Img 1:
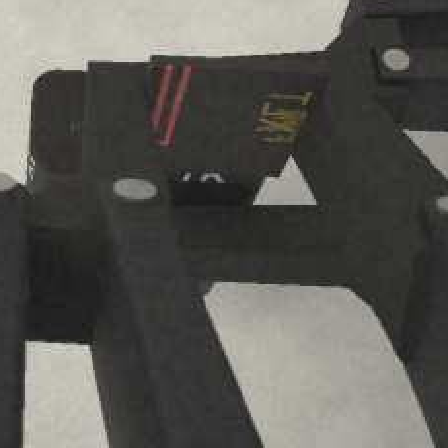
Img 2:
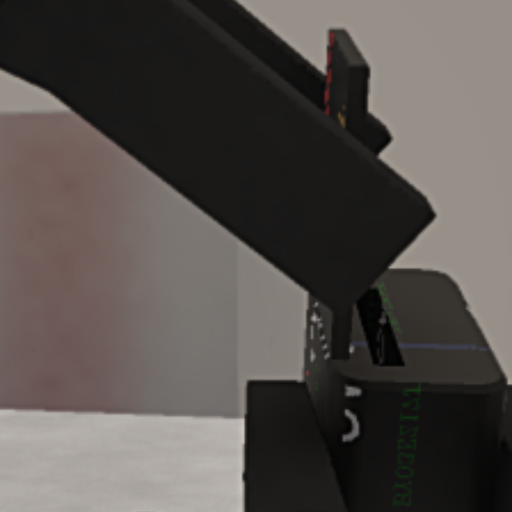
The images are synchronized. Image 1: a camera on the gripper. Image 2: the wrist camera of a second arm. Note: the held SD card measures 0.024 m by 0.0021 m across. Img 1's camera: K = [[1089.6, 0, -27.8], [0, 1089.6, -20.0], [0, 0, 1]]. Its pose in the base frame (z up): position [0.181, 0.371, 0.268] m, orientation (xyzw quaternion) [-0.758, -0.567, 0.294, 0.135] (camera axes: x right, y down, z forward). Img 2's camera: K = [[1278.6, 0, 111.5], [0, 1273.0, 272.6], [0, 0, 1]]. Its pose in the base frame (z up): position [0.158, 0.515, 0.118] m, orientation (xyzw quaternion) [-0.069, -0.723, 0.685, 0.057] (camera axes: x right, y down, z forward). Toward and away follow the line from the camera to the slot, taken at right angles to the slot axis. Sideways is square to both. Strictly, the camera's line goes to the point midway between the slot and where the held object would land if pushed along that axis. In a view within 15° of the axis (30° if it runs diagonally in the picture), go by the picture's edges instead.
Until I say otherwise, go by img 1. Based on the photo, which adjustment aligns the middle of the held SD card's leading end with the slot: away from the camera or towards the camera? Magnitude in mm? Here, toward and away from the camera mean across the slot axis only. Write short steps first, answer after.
Img 1: leading end at (202, 168), slot at (161, 139)
Img 2: leading end at (329, 319), slot at (376, 323)
Let g be the gap along the axis, d the offset away from img 1's camera, and s the offset to the right in img 1
s ≈ 7.5 mm
In img 1 it looks -2.5 mm out along the axis: 0.48 g + 0.88 d - 0.04 s = -2.5
In img 2 it looks 0.0 mm out along the axis: 0.93 g - 0.06 d - 0.36 s = 0.0
Solving: g = 2.6 mm, d = -3.9 mm
=> away, 3.9 mm
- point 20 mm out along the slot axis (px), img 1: (179, 77)
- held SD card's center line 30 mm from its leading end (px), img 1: (237, 72)
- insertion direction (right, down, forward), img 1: [0.01, 0.58, 0.82]
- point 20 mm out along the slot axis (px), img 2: (388, 164)
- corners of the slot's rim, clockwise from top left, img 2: (350, 287), (377, 288), (405, 366), (373, 365)
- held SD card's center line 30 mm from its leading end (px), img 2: (346, 63)
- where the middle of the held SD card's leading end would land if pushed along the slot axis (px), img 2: (328, 340)
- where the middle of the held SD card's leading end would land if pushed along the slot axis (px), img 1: (199, 175)
